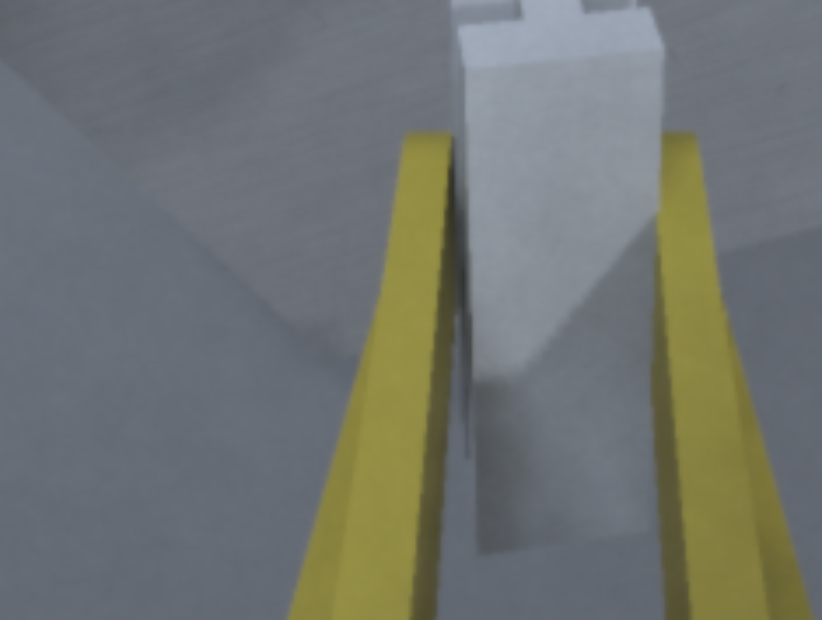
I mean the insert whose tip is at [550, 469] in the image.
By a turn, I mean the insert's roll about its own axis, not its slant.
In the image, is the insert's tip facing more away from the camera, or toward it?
Away

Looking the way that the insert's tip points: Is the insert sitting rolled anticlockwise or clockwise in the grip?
Anticlockwise
